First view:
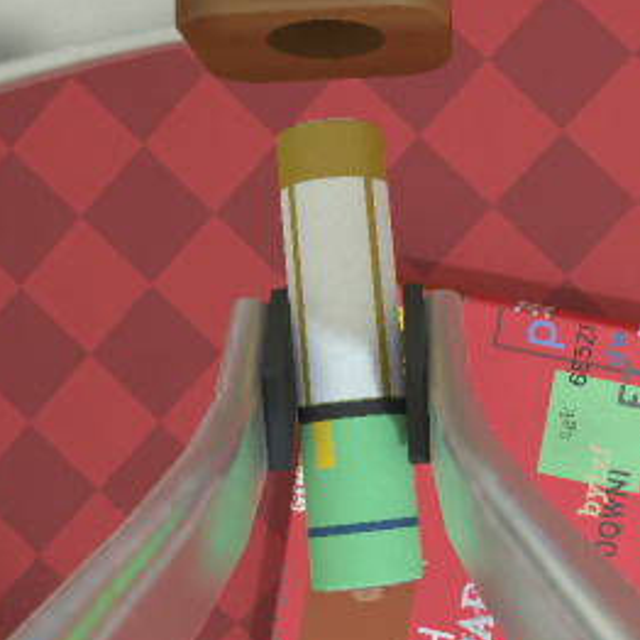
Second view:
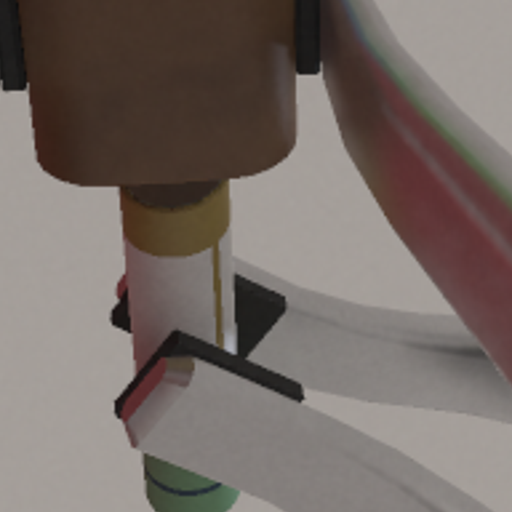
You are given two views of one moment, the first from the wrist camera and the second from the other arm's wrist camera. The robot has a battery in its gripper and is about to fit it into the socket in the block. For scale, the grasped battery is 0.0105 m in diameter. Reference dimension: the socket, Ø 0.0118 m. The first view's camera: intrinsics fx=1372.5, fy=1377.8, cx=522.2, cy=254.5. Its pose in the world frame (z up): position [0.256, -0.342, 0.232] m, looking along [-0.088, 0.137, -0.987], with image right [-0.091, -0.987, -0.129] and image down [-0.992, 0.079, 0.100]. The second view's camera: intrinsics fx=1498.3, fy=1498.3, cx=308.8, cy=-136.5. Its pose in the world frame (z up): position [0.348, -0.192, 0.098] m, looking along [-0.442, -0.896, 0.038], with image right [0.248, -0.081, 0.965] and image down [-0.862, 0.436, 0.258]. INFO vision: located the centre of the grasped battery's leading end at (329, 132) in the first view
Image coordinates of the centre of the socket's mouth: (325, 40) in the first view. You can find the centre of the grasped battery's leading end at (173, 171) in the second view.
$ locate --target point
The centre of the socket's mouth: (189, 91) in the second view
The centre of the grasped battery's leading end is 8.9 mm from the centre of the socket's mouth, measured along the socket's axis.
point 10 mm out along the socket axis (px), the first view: (328, 138)
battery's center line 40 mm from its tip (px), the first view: (364, 542)
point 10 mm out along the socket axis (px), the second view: (195, 178)
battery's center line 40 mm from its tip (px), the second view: (192, 460)
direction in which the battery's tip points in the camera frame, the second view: [-0.01, -0.88, -0.48]
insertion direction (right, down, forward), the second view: [-0.02, -0.90, -0.44]
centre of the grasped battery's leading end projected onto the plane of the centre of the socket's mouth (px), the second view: (167, 93)
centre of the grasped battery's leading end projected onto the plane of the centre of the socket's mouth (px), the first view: (326, 46)
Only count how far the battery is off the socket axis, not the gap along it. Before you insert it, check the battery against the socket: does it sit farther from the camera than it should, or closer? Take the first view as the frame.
Farther
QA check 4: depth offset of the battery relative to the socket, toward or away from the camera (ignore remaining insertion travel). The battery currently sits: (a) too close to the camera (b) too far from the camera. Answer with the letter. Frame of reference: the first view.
b
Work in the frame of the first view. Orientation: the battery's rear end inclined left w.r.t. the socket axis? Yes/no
no
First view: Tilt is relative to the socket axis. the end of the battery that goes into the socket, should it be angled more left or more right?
right
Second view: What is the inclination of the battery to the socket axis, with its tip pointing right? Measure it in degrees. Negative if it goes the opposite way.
0
